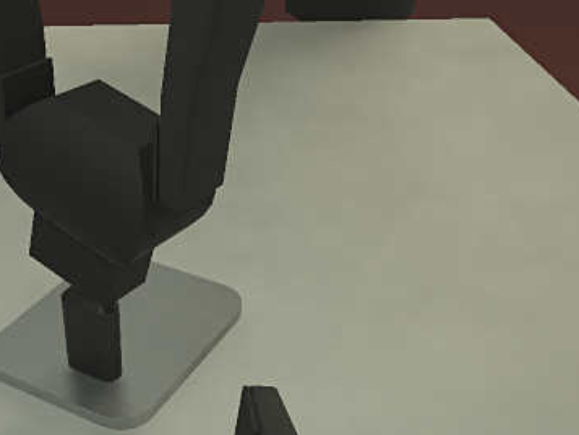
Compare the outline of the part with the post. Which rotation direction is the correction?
Counterclockwise
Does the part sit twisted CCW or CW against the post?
It sits twisted 6° CW.
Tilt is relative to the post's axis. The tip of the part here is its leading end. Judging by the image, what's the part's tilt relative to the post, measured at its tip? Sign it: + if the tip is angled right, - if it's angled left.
-12°
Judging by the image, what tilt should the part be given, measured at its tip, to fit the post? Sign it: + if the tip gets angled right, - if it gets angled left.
12°
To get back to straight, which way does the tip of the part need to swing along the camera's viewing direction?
Toward the camera
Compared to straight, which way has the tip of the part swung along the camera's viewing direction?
Away from the camera
